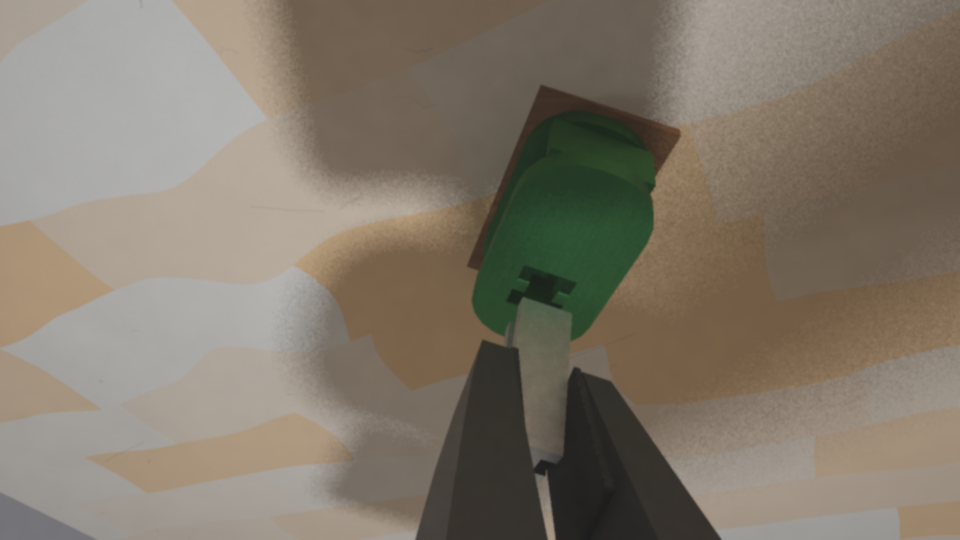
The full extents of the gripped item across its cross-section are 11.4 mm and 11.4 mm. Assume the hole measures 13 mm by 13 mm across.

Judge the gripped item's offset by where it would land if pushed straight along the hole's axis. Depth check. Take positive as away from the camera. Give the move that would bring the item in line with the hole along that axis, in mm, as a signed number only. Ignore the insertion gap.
+0.7
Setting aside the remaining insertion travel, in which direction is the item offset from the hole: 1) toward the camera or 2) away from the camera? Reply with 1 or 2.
1
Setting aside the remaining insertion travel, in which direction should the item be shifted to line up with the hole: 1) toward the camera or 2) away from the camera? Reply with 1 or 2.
2
